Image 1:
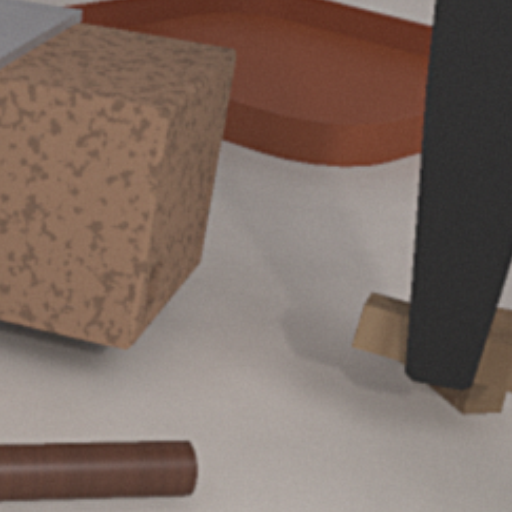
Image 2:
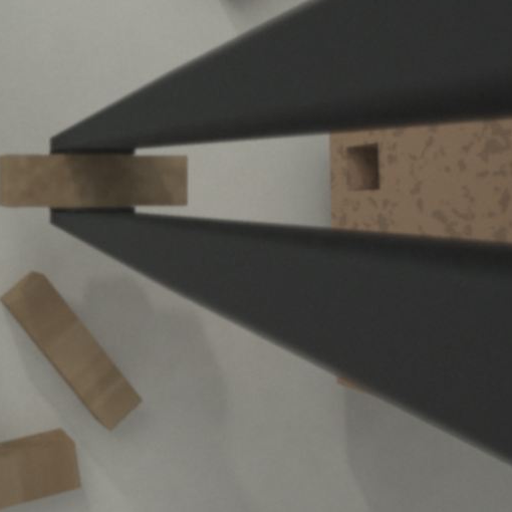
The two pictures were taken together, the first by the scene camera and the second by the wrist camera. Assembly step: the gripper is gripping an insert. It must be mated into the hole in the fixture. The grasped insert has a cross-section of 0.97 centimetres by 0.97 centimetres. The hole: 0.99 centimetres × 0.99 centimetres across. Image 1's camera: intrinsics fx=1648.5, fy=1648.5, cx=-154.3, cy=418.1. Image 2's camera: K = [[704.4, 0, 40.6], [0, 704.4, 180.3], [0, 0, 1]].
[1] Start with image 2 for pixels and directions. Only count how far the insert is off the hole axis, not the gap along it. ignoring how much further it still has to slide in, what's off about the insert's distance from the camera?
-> it's too close
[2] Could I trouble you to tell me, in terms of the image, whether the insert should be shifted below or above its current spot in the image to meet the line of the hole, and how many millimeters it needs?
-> Above, 3 mm
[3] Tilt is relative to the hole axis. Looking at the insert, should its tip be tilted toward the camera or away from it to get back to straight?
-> away
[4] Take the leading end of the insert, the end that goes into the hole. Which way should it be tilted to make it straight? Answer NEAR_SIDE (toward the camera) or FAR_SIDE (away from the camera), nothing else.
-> FAR_SIDE
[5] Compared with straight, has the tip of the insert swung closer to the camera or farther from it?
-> closer
